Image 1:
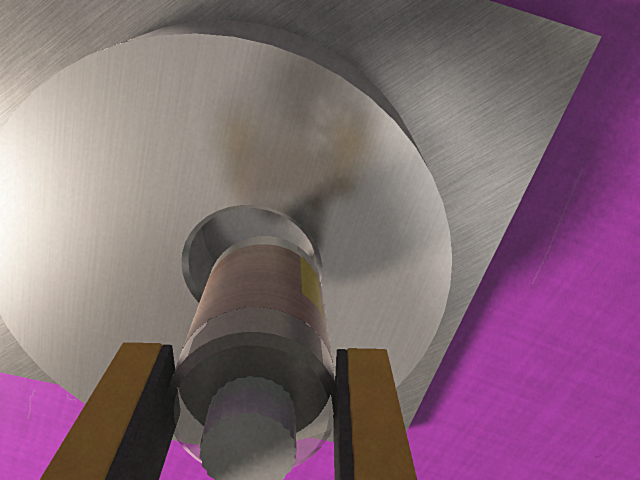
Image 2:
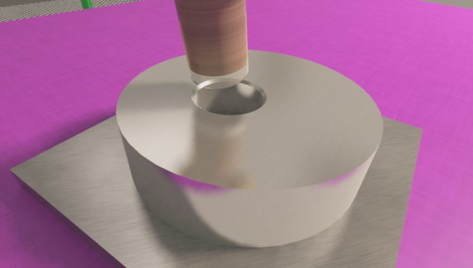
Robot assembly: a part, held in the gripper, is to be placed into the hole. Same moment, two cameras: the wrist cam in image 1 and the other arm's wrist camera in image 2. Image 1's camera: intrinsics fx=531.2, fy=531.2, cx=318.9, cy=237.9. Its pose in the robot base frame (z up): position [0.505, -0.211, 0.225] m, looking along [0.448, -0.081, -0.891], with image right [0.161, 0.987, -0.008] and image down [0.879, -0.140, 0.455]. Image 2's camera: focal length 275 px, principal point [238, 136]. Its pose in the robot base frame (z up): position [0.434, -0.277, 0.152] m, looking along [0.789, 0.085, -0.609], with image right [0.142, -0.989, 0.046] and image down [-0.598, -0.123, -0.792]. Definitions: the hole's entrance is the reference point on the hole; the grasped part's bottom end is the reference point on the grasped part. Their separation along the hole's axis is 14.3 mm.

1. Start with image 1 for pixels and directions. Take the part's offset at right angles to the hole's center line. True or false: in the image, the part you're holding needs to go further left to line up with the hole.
True

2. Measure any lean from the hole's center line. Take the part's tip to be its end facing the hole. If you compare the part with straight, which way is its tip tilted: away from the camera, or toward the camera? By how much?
Away from the camera, 9 degrees

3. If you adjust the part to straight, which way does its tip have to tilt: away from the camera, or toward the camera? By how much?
Toward the camera, 9 degrees

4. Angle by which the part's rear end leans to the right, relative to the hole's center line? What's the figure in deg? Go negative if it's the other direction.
+1

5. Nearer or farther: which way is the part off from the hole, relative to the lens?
Nearer

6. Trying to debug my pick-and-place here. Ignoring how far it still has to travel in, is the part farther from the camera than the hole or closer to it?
Closer
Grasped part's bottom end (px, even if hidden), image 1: [265, 286]
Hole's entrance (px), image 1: [252, 269]
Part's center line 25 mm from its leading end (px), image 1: [261, 321]
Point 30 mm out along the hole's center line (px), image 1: [240, 319]
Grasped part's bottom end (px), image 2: [219, 74]
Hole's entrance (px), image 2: [229, 94]
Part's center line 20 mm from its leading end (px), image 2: [215, 44]
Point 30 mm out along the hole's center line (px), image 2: [230, 50]
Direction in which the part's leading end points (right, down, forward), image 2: [0.06, 0.71, 0.70]
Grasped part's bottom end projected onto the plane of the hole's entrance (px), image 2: [219, 94]
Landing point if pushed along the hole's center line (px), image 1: [269, 265]

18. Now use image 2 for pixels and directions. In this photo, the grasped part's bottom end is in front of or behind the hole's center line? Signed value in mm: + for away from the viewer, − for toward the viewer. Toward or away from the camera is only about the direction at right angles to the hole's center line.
+0.4
